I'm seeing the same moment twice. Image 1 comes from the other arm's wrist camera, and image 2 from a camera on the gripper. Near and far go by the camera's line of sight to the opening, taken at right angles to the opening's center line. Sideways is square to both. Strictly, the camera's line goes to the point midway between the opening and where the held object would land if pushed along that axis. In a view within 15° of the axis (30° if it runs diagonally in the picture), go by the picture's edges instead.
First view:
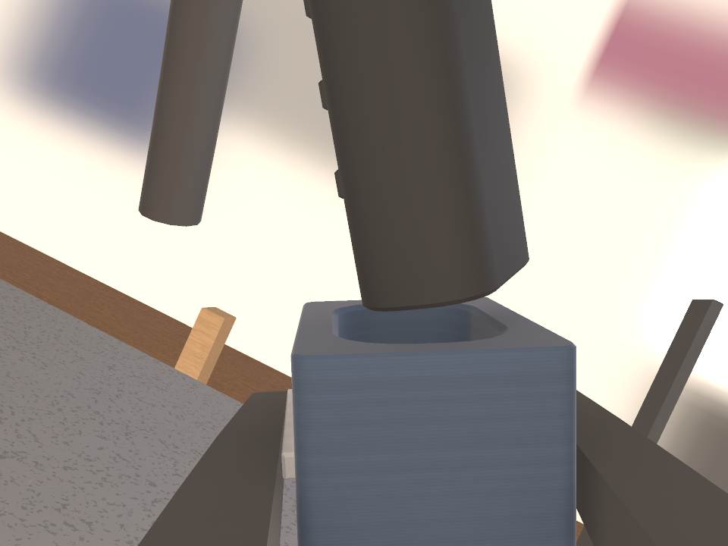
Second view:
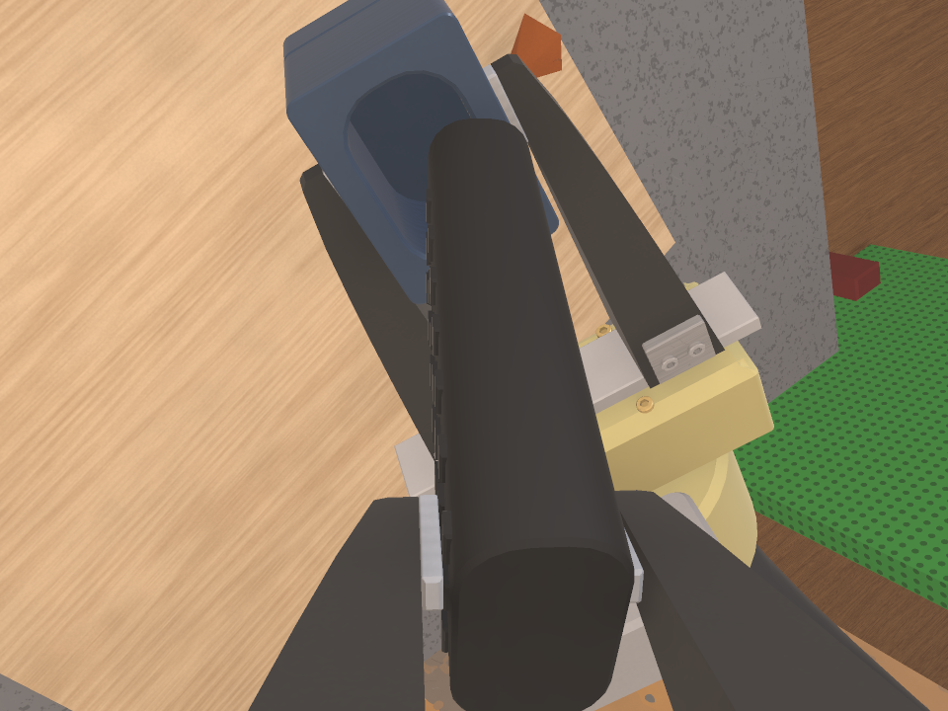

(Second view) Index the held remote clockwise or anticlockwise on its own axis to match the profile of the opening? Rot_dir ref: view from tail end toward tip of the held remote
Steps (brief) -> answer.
Across its tip, its midline runs from (431, 200) to (522, 200)
Matched to the opening, that would run from (436, 219) to (518, 181)
So it's rolled about 28° clockwise
So: Anticlockwise

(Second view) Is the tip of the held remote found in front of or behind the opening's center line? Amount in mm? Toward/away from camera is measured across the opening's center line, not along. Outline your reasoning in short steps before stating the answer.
The second view: tip at (477, 200), opening at (432, 172)
The first view: tip at (451, 283), opening at (411, 318)
Let g be the gap along the axis, d the offset away from the second view's camera, and s the offset to the right in the second view
s ≈ 5.9 mm
In the second view it looks 8.0 mm out along the axis: 0.4 g + 0.91 d - 0.04 s = 8.0
In the first view it looks 5.0 mm out along the axis: 0.99 g - 0.16 d = 5.0
Solving: g = 6.1 mm, d = 6.4 mm
So: Behind, 6.4 mm

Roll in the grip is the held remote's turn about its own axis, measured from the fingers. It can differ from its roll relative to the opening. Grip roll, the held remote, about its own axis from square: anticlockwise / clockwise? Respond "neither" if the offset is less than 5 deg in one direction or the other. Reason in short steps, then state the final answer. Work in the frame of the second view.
Across its tip, its midline runs from (431, 200) to (522, 200)
Square in the fingers, that would run from (431, 200) to (522, 200)
So it's rolled about 0°
So: neither

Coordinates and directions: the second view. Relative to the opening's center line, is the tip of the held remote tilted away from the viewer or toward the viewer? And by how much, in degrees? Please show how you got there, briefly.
Tip at (477, 200)
50 mm back along its center line: (499, 366)
If it were straight, that would be at (541, 339)
The difference has a component of 11.4 px away from the viewer
At about 5.4 px/mm, that's 11.4 / 5.4 = 2.1 mm
Its tail end leans asin(2.1 / 50) = 2° that way, so its tip points toward the viewer
So: Toward, 2 deg

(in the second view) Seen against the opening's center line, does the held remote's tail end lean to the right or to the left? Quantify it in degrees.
Left, 8 deg

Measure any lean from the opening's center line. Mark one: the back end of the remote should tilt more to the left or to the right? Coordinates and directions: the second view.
right
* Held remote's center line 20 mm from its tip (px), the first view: (429, 147)
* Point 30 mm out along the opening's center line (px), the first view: (407, 124)
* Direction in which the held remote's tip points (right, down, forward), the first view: [0.17, 0.98, 0.12]
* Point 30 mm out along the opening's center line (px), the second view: (458, 241)
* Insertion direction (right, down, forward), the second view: [-0.19, -0.55, 0.81]
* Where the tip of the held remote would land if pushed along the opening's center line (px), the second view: (471, 187)
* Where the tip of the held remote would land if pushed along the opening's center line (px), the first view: (452, 324)

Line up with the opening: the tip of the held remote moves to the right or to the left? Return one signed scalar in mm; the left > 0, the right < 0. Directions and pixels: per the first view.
6.2

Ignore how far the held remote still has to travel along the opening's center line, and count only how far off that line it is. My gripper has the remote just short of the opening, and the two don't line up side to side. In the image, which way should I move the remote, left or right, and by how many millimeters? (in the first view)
Left, 6.2 mm
